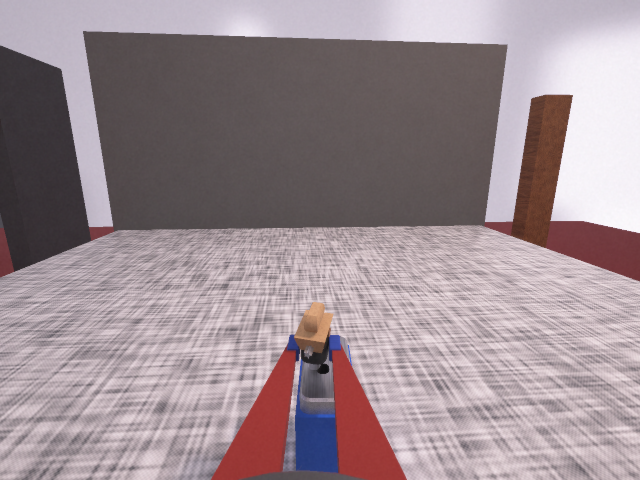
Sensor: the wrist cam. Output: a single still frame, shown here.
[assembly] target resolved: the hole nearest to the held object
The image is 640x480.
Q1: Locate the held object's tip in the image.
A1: (314, 364)
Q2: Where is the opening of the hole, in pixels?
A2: (322, 368)
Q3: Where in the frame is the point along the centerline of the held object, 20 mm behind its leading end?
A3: (314, 336)
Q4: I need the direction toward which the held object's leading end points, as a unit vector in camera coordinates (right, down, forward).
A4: [-0.01, 0.91, 0.41]
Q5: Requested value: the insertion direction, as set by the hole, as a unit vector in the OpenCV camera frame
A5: [0.00, 0.97, 0.24]
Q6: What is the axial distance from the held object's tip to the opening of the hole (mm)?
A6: 2.6
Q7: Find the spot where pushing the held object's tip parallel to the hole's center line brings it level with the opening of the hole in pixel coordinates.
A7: (314, 367)
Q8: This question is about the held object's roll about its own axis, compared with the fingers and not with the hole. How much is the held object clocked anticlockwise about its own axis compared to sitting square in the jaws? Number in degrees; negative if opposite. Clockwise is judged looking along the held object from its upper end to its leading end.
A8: -12.6
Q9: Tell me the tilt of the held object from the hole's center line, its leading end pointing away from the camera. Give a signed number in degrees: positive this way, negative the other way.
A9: +10.1
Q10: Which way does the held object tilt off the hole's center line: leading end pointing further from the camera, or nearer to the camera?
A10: further
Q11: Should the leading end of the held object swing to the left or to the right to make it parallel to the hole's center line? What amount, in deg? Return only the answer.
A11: 0.3 degrees right
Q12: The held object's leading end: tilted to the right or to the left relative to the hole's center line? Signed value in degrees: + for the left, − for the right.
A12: +0.3
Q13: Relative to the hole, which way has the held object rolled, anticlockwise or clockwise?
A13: clockwise
